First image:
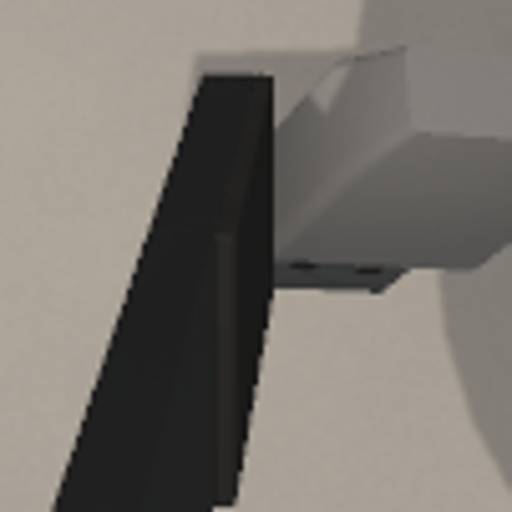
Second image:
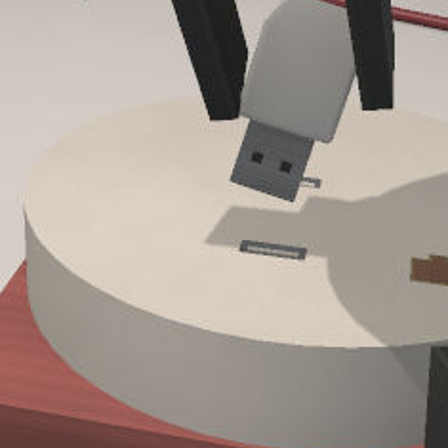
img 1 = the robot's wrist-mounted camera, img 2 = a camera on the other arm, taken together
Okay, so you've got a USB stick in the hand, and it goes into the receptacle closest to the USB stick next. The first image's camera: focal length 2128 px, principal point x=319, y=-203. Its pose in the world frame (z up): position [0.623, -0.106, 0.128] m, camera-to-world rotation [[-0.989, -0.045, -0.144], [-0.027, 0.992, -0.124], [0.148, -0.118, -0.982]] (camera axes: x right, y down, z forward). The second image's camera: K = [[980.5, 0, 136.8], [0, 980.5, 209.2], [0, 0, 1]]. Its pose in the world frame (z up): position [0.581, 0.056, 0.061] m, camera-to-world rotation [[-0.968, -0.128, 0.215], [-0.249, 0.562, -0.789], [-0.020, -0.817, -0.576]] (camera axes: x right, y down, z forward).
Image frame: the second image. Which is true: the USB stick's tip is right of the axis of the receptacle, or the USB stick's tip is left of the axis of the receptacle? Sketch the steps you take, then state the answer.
Tip at x=262, y=190, receptacle at x=273, y=249
Gap along the axis ≈ 13.1 mm
Pushed straight in, it lands at x=257, y=253
Its miss has a component of 15.7 px left
Scale that way ≈ 5.41 px/mm
Offset = 15.7 / 5.41 = 2.9 mm
Answer: left
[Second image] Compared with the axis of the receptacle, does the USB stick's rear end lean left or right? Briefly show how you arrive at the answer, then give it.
Tip at x=262, y=190
30 mm back along its center line: x=317, y=27
If it were straight, that would be at x=275, y=27
The difference has a component of 42.0 px right
At about 5.98 px/mm, that's 42.0 / 5.98 = 7.0 mm
Its rear end leans asin(7.0 / 30) = 13° that way, so its tip points left
Answer: right
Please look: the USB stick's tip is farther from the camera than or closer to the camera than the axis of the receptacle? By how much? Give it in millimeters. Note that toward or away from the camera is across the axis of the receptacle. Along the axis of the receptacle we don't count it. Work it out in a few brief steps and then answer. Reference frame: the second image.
Tip at x=262, y=190, receptacle at x=273, y=249
Gap along the axis ≈ 13.1 mm
Pushed straight in, it lands at x=257, y=253
Its miss has a component of 4.8 px closer to the camera
Scale that way ≈ 2.64 px/mm
Offset = 4.8 / 2.64 = 1.8 mm
Answer: closer, 1.8 mm
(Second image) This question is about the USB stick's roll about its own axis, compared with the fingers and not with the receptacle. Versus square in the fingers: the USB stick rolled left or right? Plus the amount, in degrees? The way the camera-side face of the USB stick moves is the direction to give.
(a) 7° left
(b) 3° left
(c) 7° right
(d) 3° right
c
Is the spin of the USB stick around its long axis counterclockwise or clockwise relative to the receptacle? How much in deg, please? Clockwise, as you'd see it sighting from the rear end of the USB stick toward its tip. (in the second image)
0°
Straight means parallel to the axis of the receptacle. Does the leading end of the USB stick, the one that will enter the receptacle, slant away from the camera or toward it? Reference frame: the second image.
toward
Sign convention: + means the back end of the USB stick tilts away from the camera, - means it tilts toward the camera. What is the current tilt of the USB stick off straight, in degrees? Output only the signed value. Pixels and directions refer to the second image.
+15
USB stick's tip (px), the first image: x=308, y=262
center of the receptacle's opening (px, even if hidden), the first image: x=318, y=244
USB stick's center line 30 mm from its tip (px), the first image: x=465, y=120
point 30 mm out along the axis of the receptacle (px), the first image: x=382, y=222
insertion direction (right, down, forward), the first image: [-0.15, 0.25, 0.96]
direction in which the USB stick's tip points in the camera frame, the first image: [-0.35, 0.49, 0.80]
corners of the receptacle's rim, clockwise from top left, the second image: x=242, y=239, x=307, y=248, x=304, y=260, x=238, y=251
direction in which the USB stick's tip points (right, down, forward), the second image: [-0.28, 0.93, 0.25]
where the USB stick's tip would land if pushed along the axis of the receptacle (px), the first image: x=286, y=269
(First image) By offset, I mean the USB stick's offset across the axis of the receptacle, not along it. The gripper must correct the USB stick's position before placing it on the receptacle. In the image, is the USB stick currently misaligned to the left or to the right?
To the left
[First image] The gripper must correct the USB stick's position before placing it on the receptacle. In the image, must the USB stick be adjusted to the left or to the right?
To the right
